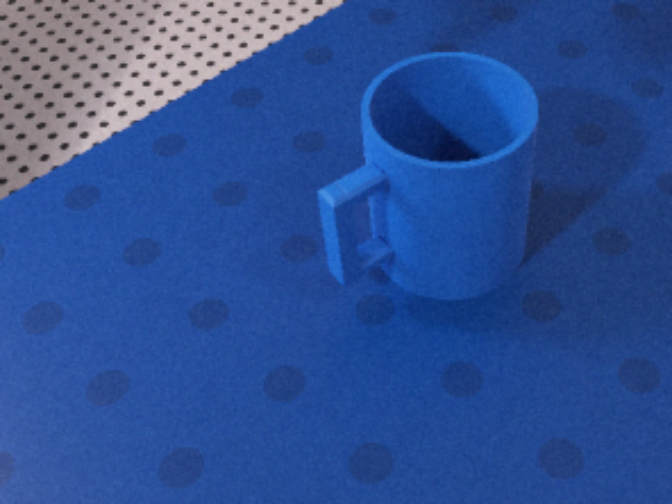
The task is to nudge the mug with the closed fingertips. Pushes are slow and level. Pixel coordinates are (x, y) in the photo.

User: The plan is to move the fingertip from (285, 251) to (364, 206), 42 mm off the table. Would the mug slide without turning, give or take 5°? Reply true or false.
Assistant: true
